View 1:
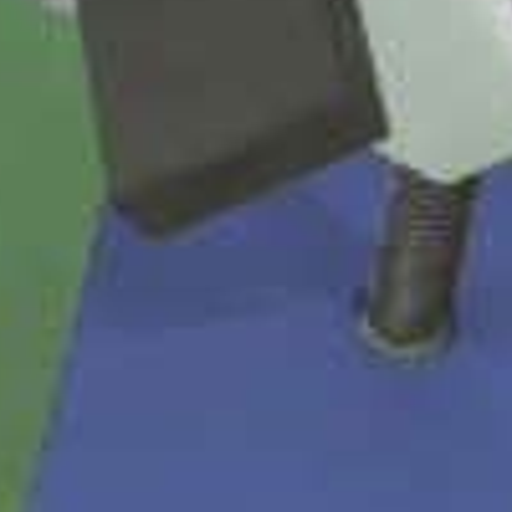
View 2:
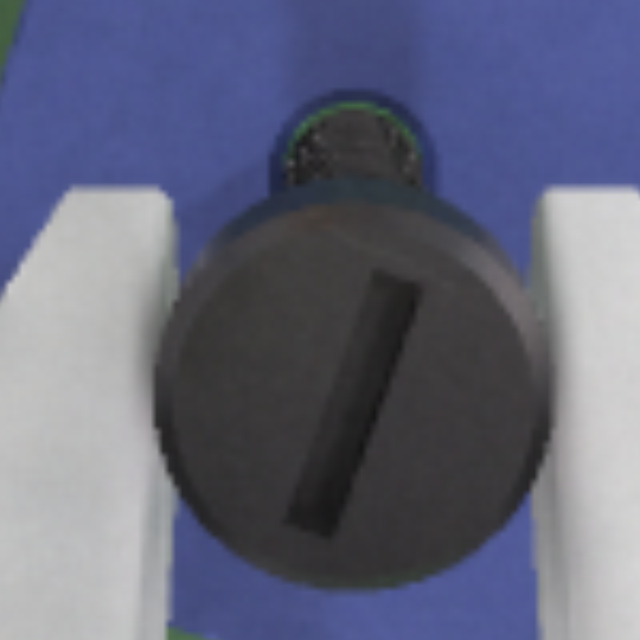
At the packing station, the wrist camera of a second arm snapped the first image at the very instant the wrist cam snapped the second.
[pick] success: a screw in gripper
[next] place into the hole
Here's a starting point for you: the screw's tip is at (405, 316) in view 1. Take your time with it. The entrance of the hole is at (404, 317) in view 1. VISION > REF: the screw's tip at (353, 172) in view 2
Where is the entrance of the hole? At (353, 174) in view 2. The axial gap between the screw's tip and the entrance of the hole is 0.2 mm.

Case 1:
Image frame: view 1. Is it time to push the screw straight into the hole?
Yes. It's lined up and straight, so slide it straight in.
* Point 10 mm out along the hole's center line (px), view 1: (416, 257)
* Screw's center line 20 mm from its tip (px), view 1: (432, 190)
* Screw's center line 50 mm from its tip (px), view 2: (353, 372)
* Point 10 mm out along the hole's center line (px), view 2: (354, 204)
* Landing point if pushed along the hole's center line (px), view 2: (353, 172)
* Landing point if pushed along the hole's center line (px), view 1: (405, 317)
